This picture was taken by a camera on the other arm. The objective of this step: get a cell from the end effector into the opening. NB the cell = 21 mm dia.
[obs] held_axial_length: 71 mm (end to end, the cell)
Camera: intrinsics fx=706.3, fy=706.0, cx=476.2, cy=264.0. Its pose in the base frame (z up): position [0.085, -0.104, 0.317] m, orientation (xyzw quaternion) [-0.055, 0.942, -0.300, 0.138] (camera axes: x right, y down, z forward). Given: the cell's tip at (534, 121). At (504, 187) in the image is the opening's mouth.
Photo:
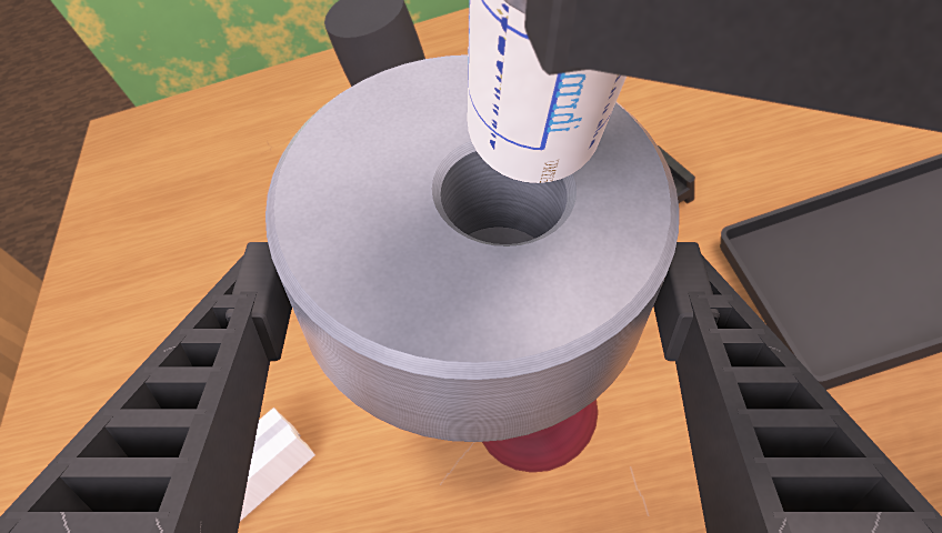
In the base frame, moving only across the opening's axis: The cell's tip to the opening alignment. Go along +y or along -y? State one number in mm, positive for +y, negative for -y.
2.9
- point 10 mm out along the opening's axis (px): (506, 146)
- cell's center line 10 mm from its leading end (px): (541, 87)
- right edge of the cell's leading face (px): (601, 127)

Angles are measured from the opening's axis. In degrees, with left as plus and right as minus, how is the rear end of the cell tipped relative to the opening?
-3°

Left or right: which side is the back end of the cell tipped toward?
Right

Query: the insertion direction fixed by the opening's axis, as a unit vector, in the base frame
[0.23, 0.00, -0.97]
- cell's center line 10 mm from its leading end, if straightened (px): (539, 71)
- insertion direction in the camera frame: [0.00, 0.56, 0.83]
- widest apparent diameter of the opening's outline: 128 px
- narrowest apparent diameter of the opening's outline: 98 px

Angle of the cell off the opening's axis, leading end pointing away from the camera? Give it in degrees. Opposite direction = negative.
17

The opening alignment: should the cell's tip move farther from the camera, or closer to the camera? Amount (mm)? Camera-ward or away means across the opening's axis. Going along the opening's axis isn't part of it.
2.5 mm closer

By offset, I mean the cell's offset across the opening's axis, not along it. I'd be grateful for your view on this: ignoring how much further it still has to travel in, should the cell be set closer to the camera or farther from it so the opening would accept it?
closer
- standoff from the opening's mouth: 13.4 mm

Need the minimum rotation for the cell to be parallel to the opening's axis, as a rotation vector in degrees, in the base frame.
[16, 4, 4]
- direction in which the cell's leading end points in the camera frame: [-0.02, 0.28, 0.96]

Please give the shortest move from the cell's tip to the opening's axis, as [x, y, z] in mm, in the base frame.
[3.8, 2.9, 0.9]
